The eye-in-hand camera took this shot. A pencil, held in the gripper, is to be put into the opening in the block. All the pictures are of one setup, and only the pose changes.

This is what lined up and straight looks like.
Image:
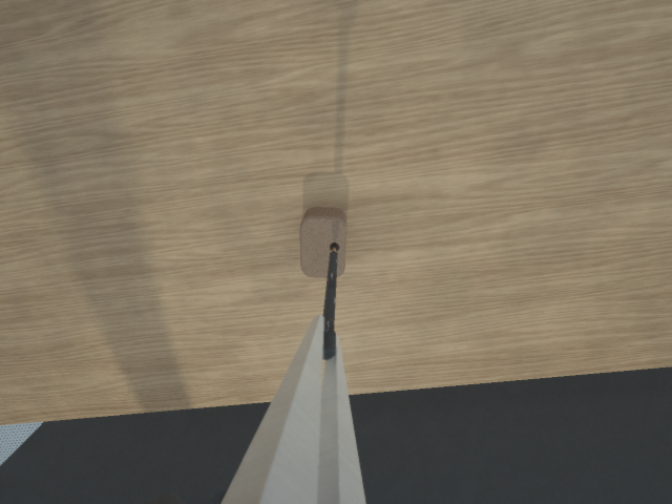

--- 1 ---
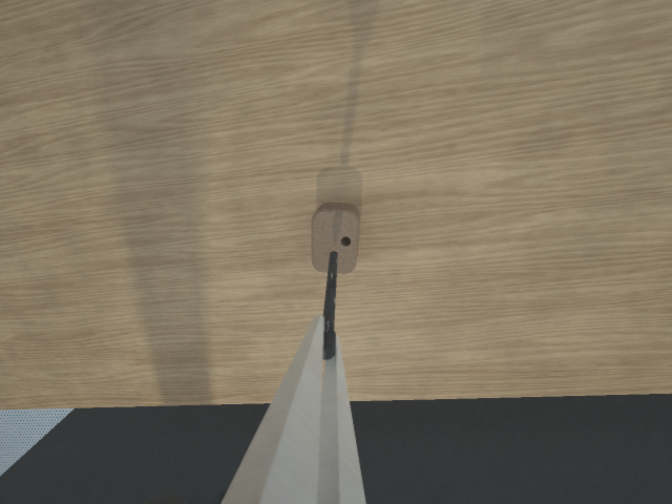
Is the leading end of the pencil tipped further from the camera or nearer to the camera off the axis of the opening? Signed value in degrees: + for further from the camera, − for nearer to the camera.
-2
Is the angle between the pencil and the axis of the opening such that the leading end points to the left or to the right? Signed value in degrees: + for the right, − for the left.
-5
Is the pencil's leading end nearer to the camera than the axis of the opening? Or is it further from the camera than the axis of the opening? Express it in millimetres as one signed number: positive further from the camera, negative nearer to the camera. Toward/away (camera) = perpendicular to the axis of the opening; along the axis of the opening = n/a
8.4
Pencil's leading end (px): (334, 247)

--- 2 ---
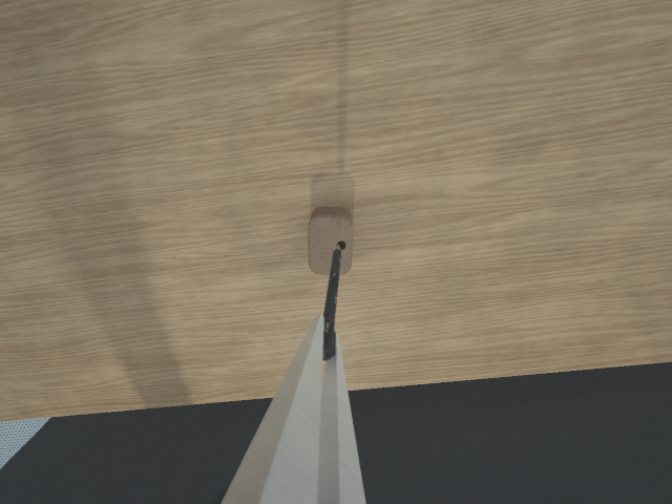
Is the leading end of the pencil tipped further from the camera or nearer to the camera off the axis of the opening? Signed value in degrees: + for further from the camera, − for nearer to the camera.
-1
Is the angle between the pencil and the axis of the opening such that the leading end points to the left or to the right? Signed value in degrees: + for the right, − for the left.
2
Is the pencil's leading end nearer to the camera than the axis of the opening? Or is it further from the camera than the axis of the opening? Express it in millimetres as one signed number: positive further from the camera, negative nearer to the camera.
-4.2
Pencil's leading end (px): (338, 245)

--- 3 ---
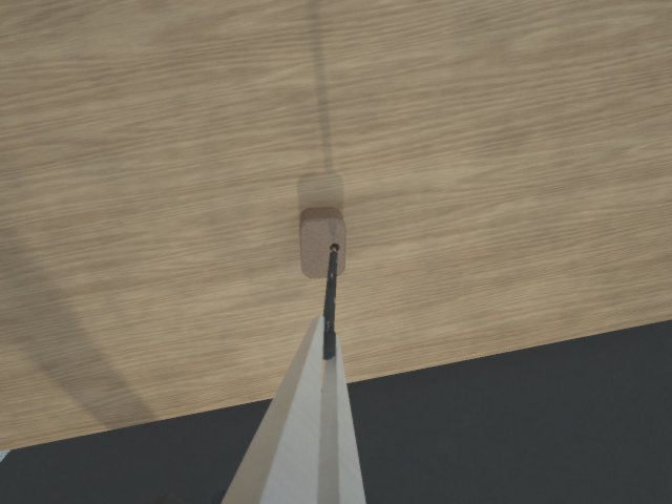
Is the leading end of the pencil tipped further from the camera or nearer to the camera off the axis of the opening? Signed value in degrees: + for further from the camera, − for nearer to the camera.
5
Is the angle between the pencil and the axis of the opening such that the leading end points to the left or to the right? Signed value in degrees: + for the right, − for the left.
6
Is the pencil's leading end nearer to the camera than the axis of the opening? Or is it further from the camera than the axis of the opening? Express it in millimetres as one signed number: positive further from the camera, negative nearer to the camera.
-1.4
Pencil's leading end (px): (334, 247)

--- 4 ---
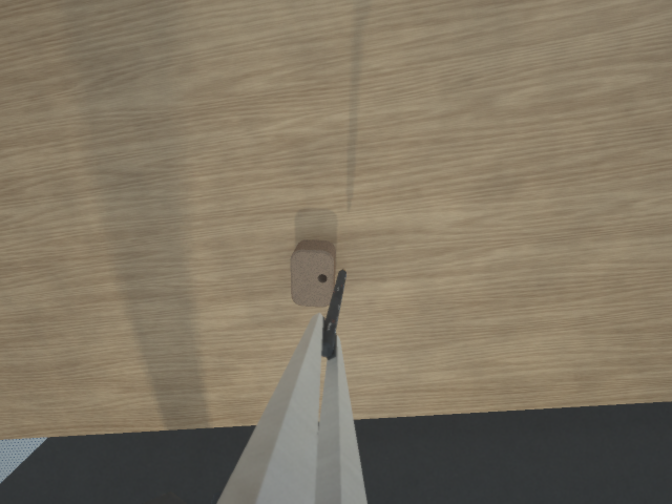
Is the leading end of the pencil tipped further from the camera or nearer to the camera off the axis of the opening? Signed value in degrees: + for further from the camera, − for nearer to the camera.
6
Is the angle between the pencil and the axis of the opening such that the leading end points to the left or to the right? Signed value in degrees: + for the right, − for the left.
3
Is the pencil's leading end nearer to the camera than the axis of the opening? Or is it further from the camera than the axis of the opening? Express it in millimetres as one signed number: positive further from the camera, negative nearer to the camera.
-17.7
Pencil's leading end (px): (343, 268)

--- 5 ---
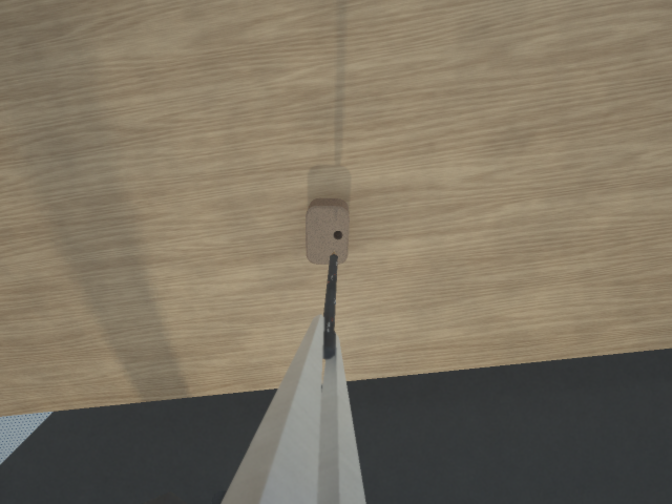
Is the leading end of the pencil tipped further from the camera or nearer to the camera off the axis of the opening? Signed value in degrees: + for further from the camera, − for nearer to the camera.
1
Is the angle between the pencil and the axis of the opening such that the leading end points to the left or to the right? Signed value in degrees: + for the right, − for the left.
1
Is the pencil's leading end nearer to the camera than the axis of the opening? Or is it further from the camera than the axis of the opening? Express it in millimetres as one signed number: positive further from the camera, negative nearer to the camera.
7.5
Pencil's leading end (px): (334, 250)

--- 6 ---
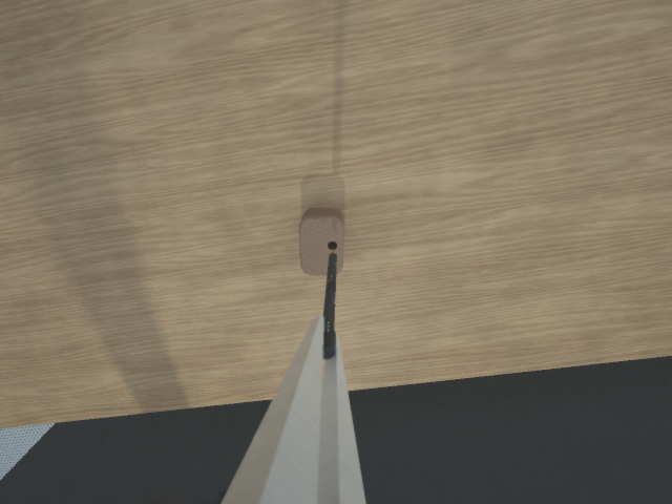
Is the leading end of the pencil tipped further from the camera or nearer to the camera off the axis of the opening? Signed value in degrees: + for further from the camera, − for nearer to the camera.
1
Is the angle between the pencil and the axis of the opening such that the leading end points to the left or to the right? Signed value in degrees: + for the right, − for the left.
0
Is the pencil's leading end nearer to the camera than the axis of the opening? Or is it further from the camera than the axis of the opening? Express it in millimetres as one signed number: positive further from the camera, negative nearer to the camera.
-1.0
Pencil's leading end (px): (333, 249)

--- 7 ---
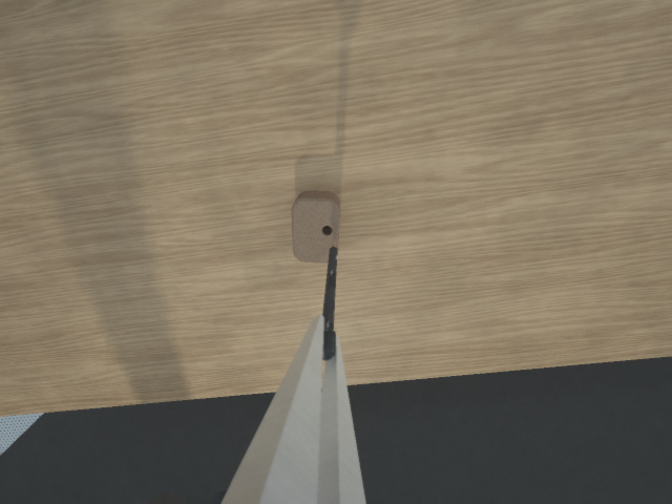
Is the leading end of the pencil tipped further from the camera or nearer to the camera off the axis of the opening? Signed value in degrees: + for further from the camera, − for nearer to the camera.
-2
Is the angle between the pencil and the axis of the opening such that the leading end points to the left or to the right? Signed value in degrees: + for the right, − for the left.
0
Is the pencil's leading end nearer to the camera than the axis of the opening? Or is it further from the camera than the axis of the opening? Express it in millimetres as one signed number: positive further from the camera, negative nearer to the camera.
10.3
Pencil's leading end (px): (334, 242)
